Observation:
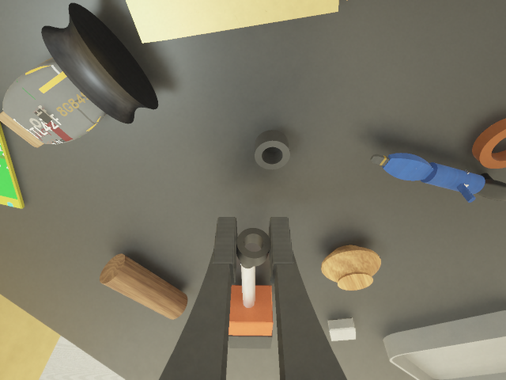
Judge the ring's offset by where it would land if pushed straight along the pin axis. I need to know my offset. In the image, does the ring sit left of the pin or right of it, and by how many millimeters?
Right of it, 2.3 mm
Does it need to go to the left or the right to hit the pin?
left
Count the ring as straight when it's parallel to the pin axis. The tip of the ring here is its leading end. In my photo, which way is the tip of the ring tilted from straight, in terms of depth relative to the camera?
Away from the camera
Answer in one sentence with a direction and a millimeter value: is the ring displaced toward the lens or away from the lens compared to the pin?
It is displaced 9.9 mm toward the lens.
